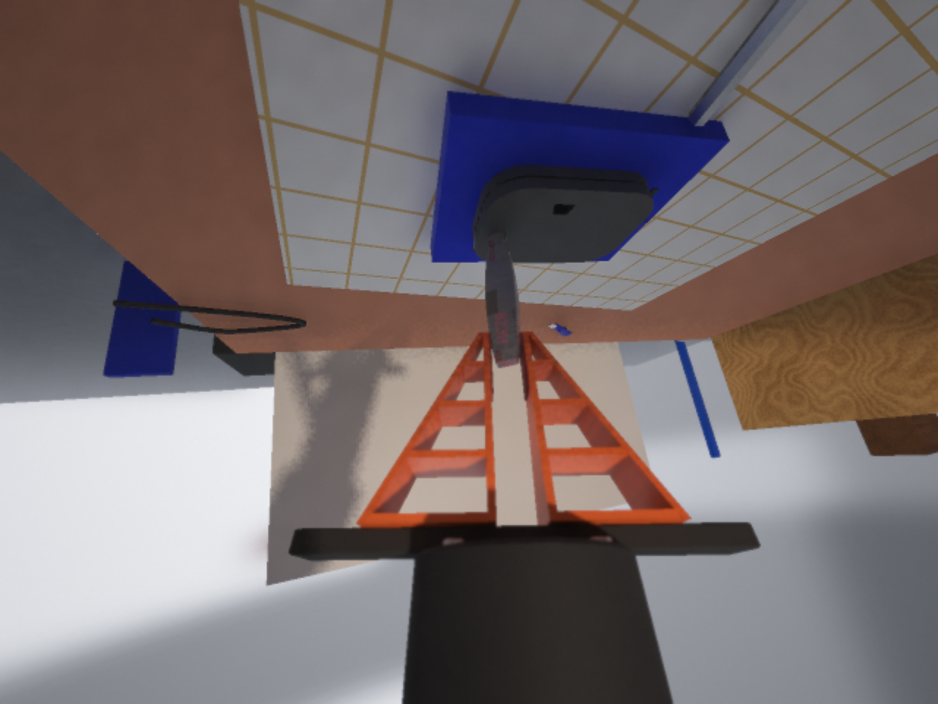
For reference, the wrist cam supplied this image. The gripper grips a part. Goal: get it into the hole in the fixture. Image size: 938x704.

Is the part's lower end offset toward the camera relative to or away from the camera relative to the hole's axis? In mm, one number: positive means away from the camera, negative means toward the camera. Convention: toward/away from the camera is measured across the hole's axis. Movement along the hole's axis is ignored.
+5.3
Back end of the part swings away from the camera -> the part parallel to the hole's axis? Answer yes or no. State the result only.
yes
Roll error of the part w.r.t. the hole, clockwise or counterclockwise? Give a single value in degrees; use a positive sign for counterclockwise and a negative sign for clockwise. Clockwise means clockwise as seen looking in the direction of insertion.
+31.2
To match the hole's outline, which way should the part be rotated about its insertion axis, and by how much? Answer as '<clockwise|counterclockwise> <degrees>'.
clockwise 31.2
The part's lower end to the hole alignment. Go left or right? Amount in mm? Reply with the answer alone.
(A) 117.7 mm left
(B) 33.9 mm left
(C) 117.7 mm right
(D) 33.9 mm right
D
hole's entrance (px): (562, 209)
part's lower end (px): (497, 235)
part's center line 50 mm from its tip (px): (502, 303)
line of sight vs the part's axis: 33.5°
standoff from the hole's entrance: 0.8 mm
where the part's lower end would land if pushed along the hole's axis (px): (497, 234)
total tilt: 22.4°
